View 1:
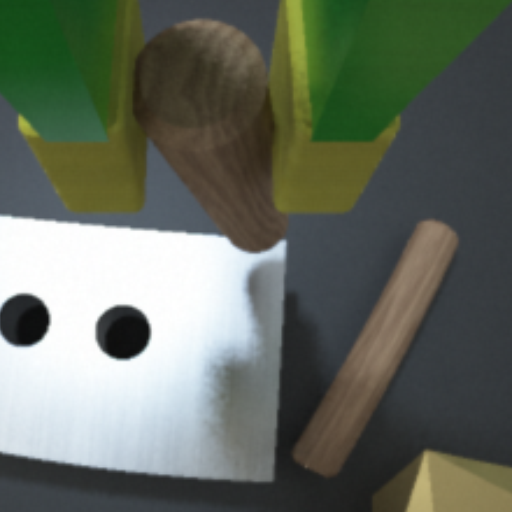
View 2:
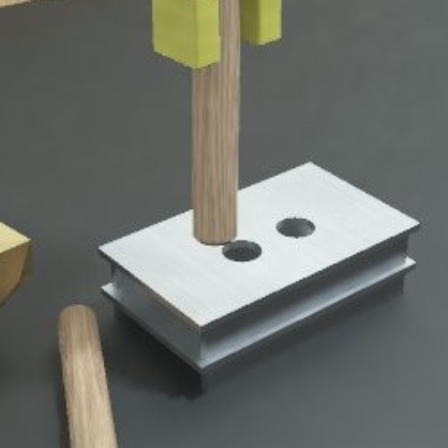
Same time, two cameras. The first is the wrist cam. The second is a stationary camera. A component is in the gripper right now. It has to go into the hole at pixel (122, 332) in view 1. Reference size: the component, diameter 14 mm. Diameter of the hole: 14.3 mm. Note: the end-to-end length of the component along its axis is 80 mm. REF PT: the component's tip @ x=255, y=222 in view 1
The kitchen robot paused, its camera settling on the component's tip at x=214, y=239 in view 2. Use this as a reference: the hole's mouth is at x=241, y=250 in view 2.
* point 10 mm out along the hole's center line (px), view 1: x=117, y=325
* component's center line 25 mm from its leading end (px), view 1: x=245, y=197
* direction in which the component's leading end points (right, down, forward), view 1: [0.14, 0.33, 0.93]
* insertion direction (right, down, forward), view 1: [0.00, 0.45, 0.89]
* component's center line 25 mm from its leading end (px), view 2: x=215, y=163
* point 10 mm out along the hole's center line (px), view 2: x=242, y=226
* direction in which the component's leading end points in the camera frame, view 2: [-0.01, 0.93, 0.37]
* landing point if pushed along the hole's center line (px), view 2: x=215, y=309
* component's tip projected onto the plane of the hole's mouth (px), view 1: x=248, y=254
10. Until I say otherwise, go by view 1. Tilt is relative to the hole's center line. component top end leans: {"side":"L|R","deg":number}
{"side":"L","deg":8}
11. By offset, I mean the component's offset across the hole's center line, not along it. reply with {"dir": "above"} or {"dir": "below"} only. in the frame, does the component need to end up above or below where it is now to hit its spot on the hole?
{"dir": "below"}
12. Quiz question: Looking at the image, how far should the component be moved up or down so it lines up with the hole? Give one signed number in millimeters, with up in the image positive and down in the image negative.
-19.8 mm
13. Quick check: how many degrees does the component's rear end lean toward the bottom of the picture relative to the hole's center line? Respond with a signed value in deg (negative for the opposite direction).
8
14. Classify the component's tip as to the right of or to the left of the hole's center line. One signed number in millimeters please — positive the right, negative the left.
30.6
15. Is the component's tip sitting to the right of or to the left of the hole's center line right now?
right
